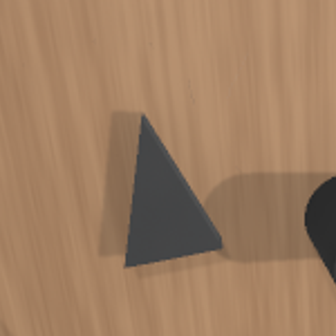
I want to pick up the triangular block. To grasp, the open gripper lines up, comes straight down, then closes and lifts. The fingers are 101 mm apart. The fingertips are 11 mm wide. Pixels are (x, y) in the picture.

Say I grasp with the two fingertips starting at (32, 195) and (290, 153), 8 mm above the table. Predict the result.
It's held firmly, and lifts cleanly.
